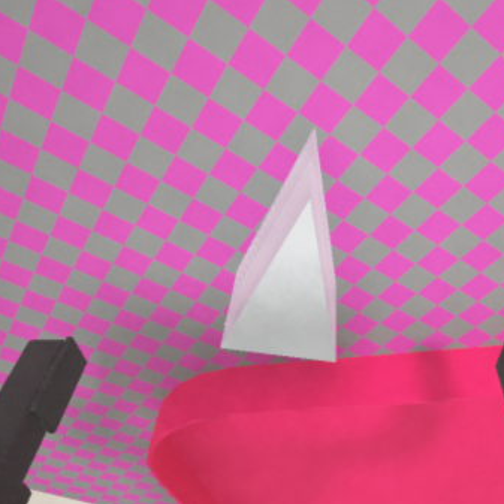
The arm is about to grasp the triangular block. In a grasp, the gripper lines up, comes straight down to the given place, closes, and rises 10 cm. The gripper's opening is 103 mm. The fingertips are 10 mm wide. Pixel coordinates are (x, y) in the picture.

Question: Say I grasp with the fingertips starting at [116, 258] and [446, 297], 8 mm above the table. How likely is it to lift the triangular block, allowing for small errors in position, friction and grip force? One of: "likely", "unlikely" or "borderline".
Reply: likely
